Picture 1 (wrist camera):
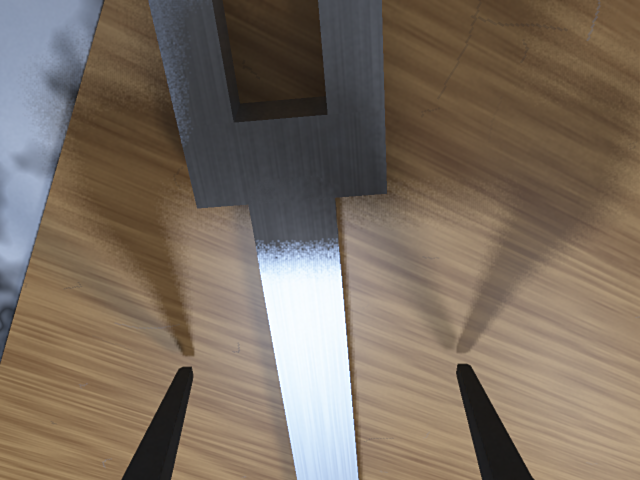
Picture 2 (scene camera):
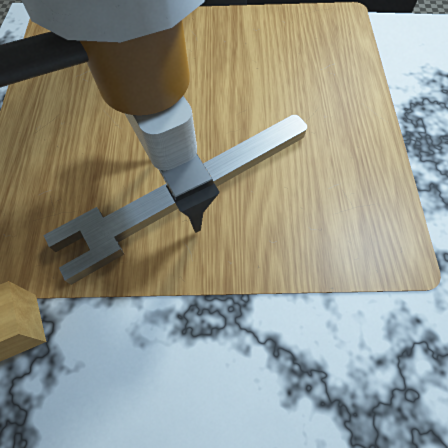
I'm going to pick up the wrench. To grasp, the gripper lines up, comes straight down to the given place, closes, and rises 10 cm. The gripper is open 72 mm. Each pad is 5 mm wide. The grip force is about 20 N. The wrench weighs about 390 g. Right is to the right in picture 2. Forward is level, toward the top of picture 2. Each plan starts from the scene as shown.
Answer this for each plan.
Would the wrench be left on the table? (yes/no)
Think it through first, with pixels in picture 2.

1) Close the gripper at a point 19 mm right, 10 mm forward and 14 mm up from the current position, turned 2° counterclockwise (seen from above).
Open fingertips: (177, 138) and (223, 207)
Their height above the table: 18 mm
Way in: clear.
Between the pads: nothing. They close 7 mm short of it.
Answer: yes

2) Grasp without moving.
Open fingertips: (156, 158) and (196, 228)
Their height above the table: 4 mm
Way in: clear.
The fingers overlap it by 6 mm from their tips.
Width at the pads: 18 mm
Once gripped, the pads press on it head-on.
Weight: about 390 g
Center of mass: (178, 192), 1 mm horizontally from the middle of where it's gripped
The pads can hold that.
Answer: no

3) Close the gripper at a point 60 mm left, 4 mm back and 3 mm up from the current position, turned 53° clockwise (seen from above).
Open fingertips: (70, 234) and (121, 159)
Their height above the table: 7 mm
Way in: a finger hits the wrench at (66, 231).
Answer: yes

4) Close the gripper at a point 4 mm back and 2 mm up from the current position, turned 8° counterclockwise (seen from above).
Open fingertips: (149, 164) and (201, 229)
Their height above the table: 7 mm
Way in: clear.
The fingers overlap it by 4 mm from their tips.
Width at the pads: 18 mm
Once gripped, the pads press on it head-on.
Weight: about 390 g
Center of mass: (178, 192), 4 mm horizontally from the middle of where it's gripped
The pads can hold that.
Answer: no

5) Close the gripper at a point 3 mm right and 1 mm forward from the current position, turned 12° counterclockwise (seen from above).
Open fingertips: (151, 162) and (208, 222)
Their height above the table: 5 mm
Way in: clear.
The fingers overlap it by 6 mm from their tips.
Width at the pads: 18 mm
Once gripped, the pads press on it about 10° from head-on.
Weight: about 390 g
Center of mass: (178, 192), 2 mm horizontally from the middle of where it's gripped
The pads can hold that.
Answer: no
